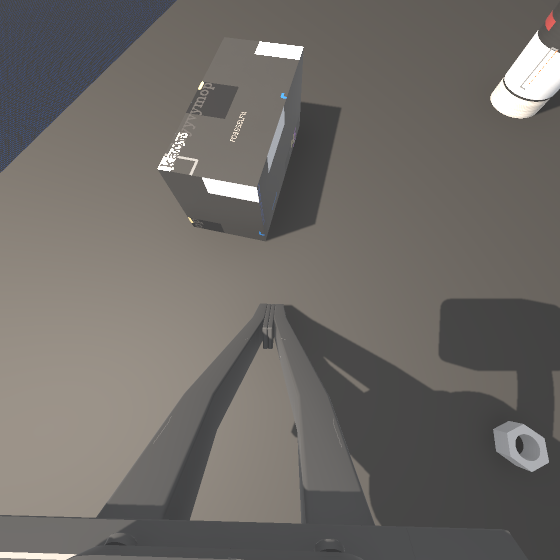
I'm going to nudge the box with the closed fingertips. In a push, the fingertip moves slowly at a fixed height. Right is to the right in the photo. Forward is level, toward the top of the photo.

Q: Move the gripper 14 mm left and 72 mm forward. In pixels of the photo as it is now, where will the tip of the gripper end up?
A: (253, 218)

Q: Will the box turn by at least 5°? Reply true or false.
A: false

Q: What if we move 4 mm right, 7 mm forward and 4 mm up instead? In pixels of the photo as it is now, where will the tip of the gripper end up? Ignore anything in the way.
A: (278, 300)

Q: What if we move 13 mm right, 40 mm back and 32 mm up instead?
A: (293, 378)
